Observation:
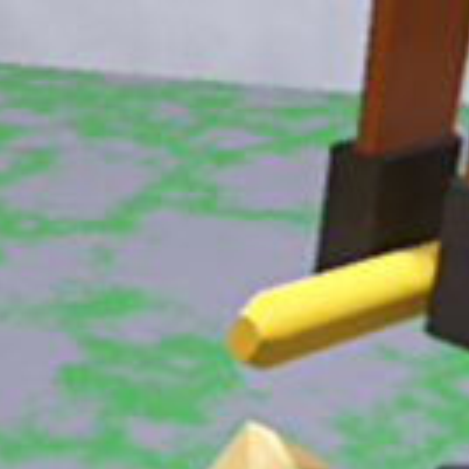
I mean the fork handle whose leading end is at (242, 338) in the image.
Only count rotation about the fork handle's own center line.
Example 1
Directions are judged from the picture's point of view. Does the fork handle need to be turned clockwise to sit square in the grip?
No

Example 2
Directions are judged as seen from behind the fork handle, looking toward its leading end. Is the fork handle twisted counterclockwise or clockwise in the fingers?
Counterclockwise
